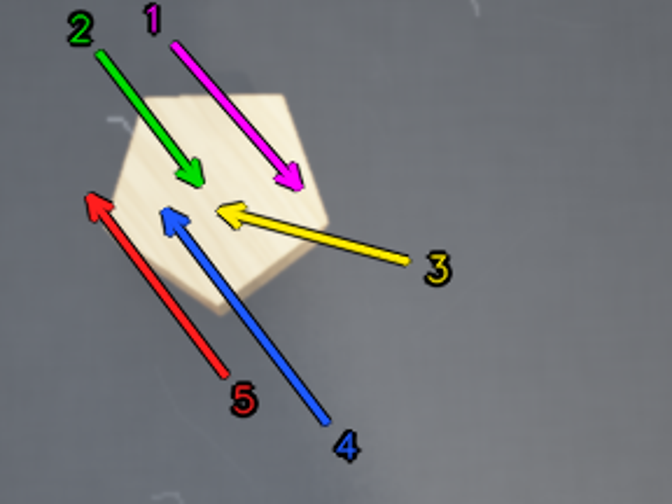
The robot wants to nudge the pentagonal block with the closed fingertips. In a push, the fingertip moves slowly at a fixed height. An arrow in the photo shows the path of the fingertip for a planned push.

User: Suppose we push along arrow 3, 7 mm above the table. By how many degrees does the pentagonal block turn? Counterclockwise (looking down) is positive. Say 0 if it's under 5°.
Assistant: 0
